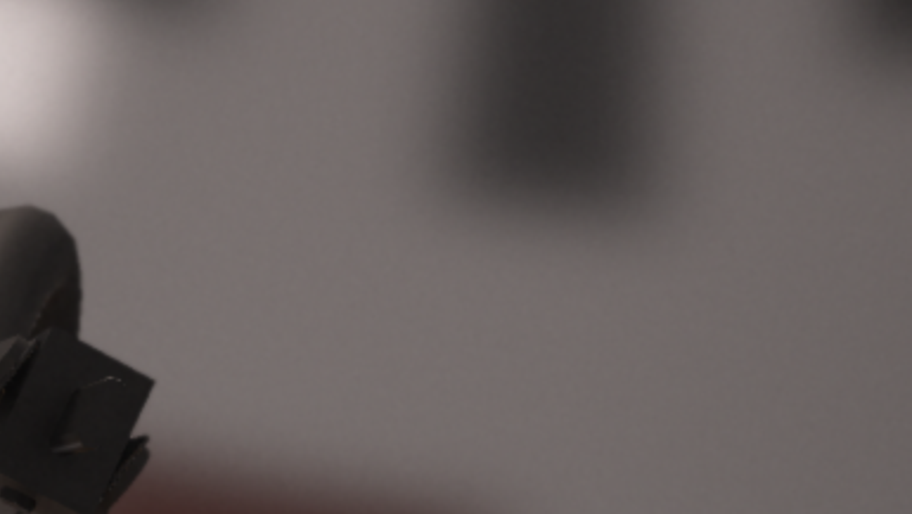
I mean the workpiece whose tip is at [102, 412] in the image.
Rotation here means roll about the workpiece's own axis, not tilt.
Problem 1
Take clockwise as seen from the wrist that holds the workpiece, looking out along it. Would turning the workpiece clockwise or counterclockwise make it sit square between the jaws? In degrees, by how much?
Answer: counterclockwise, 13.5 degrees

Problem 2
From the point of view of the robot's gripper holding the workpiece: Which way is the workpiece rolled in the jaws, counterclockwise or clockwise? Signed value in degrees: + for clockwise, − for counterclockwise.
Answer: 13.5

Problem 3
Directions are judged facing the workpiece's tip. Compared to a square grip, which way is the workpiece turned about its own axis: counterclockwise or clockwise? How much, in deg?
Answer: counterclockwise, 13.5 degrees
